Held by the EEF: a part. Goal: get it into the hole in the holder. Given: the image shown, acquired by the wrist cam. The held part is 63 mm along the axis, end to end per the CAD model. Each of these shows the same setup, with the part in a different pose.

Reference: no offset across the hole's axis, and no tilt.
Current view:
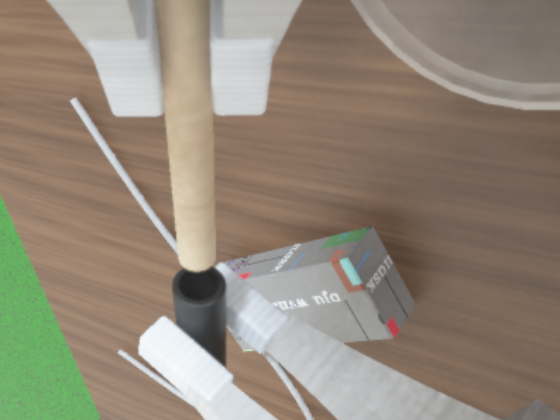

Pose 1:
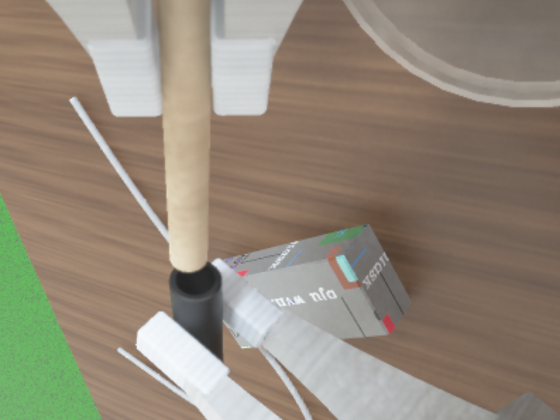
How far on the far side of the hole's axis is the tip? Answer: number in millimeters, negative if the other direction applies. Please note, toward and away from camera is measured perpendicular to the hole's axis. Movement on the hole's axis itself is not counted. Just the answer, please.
-2
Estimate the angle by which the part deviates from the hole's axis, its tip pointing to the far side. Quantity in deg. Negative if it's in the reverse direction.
0
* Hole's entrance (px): (195, 279)
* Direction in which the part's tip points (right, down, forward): [-0.03, 0.56, 0.83]
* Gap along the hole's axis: 9 mm

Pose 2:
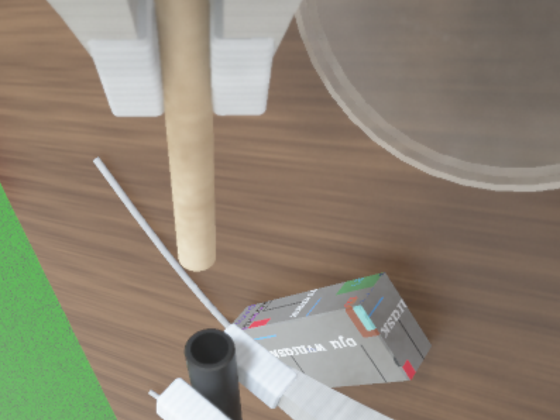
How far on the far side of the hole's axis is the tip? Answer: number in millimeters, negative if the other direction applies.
5
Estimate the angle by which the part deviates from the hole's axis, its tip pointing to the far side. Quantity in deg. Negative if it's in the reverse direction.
2
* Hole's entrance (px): (209, 348)
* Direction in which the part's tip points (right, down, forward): [0.01, 0.56, 0.83]
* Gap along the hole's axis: 22 mm

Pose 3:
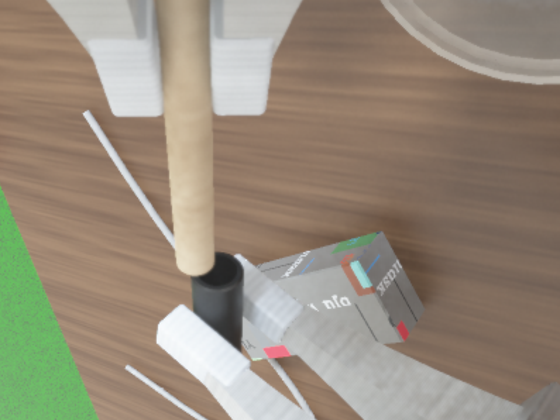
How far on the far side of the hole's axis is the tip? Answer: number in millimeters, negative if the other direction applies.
-5
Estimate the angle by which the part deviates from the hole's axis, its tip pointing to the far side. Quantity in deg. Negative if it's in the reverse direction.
1
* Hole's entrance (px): (217, 270)
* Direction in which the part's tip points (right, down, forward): [0.00, 0.58, 0.81]
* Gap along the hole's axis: 8 mm

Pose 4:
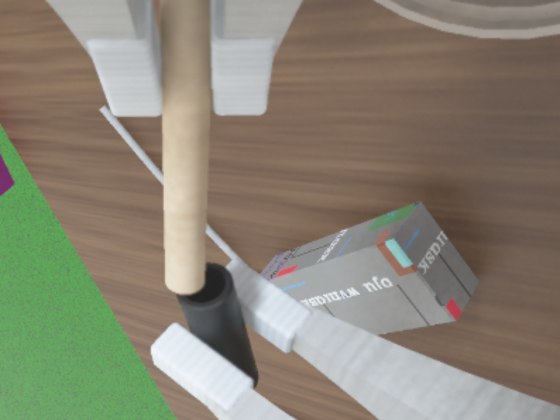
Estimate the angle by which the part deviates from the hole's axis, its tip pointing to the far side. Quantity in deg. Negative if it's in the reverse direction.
-8
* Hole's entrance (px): (203, 284)
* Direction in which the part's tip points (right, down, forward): [-0.04, 0.71, 0.70]
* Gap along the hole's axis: 2 mm

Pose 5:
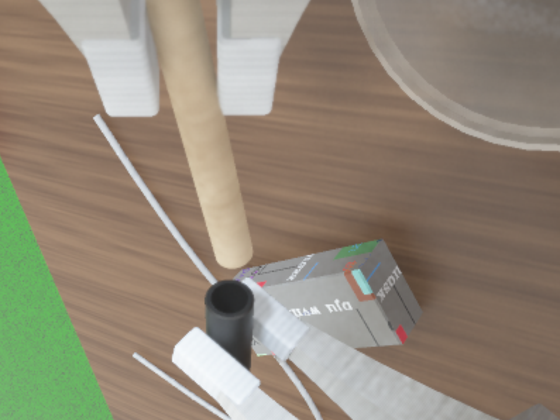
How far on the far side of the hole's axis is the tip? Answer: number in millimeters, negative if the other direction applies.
-5
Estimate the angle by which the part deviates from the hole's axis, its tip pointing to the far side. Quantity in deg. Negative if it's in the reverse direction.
1
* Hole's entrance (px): (229, 298)
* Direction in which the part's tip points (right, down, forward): [0.17, 0.54, 0.82]
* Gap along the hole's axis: 20 mm

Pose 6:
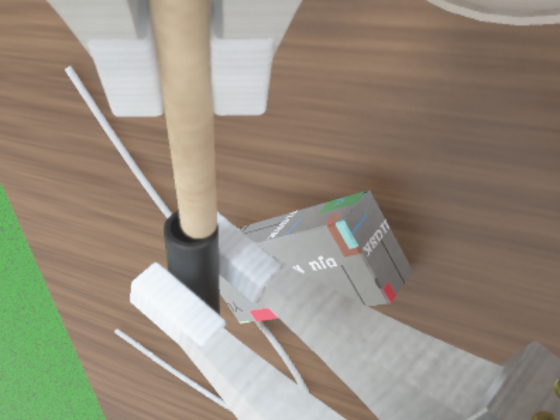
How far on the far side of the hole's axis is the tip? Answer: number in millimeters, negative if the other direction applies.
0
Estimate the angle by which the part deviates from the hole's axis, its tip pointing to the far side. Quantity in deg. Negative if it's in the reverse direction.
14
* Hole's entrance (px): (190, 226)
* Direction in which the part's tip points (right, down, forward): [0.01, 0.34, 0.94]
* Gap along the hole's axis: 1 mm

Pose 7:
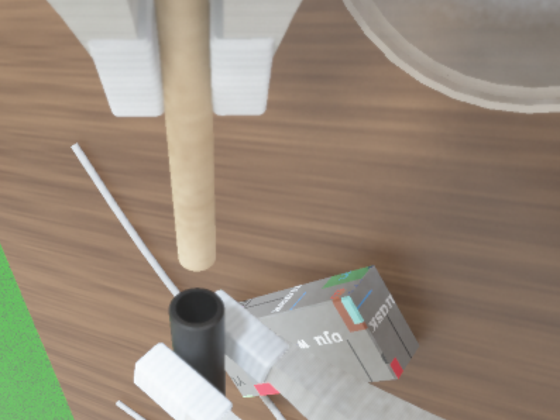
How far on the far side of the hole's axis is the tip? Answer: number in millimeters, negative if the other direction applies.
5
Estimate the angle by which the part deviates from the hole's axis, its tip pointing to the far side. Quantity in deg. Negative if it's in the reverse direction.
5
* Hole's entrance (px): (196, 307)
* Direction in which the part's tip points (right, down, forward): [0.01, 0.56, 0.83]
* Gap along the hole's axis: 8 mm
